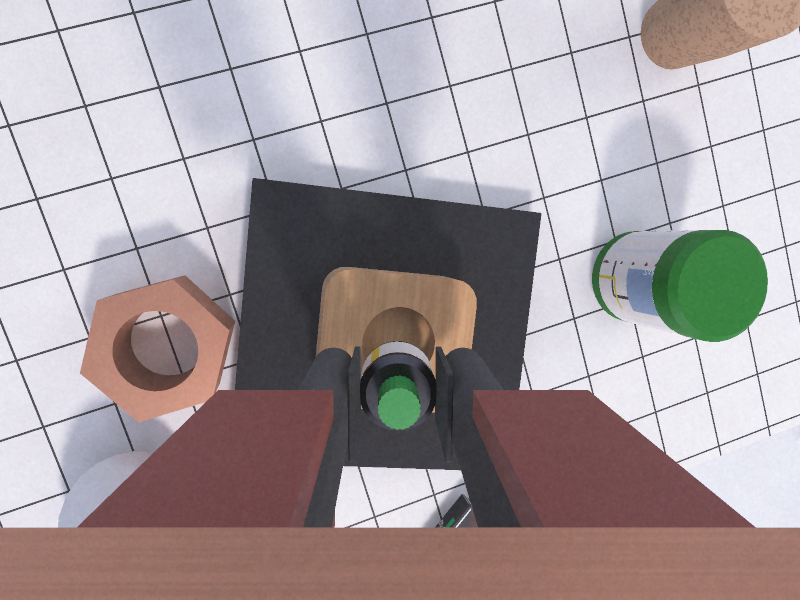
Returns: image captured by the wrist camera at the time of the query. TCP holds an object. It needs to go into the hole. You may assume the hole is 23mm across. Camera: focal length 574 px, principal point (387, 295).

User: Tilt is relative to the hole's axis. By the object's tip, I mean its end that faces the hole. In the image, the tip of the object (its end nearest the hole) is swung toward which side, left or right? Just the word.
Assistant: right

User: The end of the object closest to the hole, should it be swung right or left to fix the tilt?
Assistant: It should be swung left.

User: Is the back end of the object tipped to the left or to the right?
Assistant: left

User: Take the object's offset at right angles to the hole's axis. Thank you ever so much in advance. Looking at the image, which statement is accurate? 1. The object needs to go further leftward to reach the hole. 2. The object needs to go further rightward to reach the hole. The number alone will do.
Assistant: 2

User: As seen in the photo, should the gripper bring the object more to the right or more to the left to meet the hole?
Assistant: It should bring it more to the right.

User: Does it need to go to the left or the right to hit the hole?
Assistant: right

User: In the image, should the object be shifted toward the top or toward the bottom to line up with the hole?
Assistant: Toward the top
